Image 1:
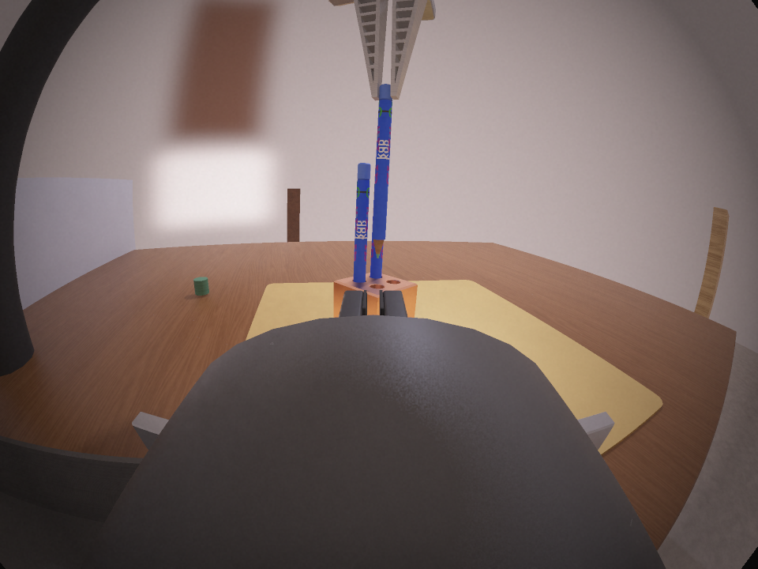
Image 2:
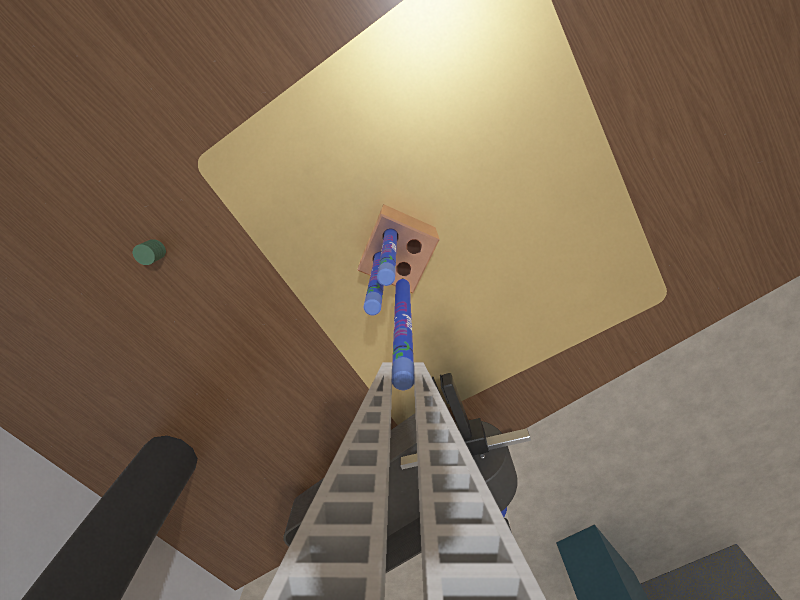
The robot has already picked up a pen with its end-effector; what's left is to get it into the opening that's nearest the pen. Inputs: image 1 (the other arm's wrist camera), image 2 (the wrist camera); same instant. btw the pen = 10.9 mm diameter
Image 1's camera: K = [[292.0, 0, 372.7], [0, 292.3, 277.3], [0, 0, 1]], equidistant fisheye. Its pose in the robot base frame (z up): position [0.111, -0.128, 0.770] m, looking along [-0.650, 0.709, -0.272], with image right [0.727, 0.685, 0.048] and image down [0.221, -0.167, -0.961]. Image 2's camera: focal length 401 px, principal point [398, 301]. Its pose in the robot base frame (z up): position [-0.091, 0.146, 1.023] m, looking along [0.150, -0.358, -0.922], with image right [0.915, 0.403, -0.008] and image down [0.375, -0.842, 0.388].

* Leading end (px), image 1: [377, 258]
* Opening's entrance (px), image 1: [377, 286]
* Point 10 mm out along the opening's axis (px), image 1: [377, 274]
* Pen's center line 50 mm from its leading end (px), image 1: [380, 197]
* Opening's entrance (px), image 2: [403, 269]
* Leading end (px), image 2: [402, 278]
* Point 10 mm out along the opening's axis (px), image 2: [403, 272]
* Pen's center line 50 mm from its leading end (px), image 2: [402, 302]
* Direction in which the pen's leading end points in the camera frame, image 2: [0.01, -0.39, 0.92]
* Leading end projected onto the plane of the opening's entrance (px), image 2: [402, 269]
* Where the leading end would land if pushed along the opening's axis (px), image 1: [376, 286]
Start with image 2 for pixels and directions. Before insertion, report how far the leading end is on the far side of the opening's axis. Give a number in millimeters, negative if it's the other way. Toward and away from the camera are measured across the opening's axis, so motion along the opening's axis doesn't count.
-0.1
